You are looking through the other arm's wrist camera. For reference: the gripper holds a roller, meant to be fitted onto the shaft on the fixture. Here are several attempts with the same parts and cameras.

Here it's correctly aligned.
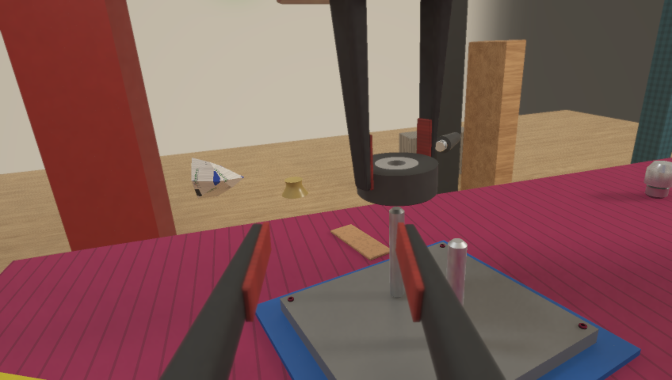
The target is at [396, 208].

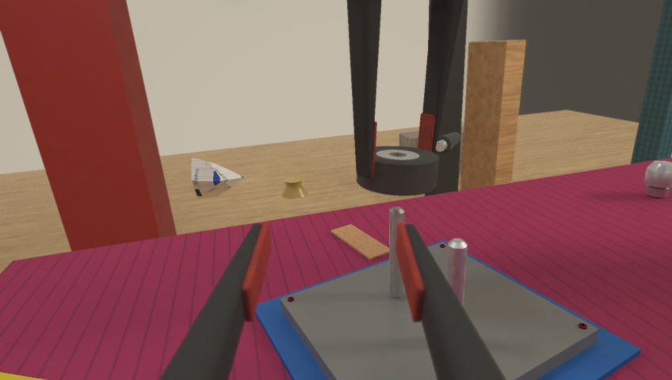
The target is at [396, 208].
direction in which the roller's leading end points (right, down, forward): [-0.02, 0.95, 0.32]

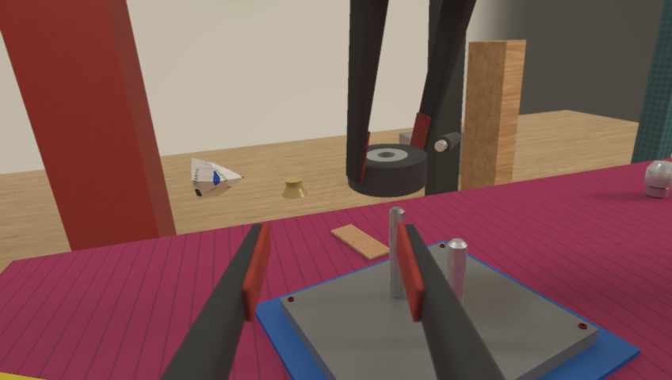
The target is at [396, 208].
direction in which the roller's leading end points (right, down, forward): [0.06, 0.92, 0.38]

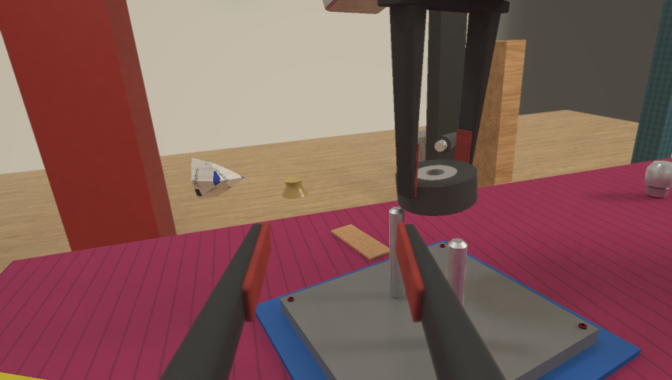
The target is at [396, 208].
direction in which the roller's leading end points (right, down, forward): [0.14, 0.92, 0.36]

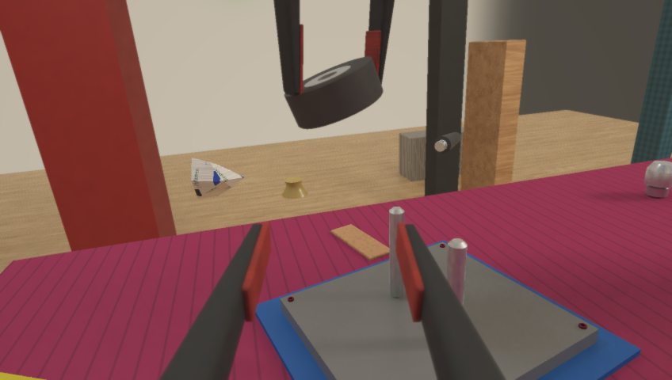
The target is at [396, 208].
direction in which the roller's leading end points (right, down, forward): [0.38, 0.84, 0.39]

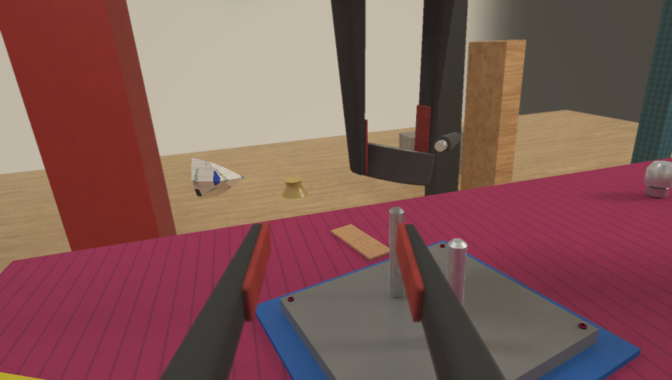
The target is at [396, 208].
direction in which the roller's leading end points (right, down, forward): [-0.17, 0.97, 0.15]

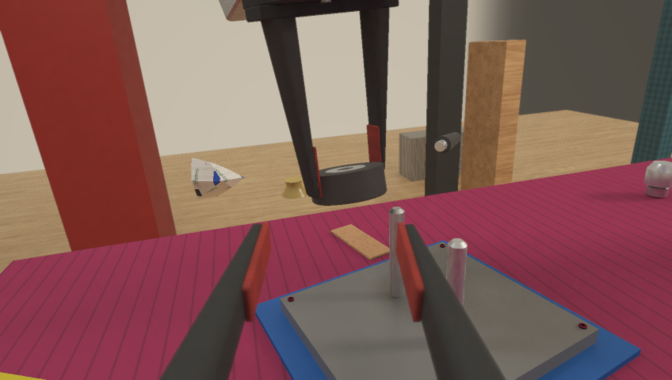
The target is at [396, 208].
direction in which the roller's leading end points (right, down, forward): [0.15, 0.97, 0.16]

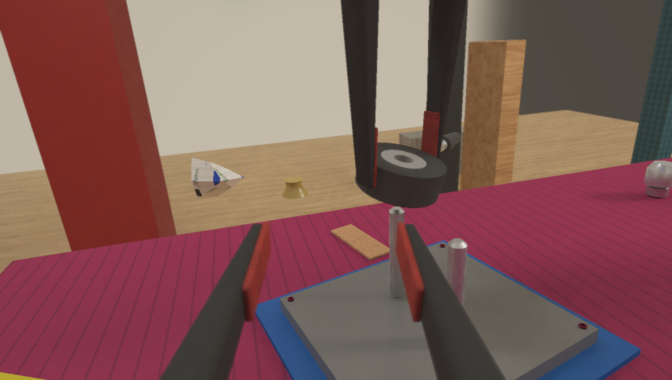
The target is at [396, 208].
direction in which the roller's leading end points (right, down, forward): [-0.17, 0.88, 0.44]
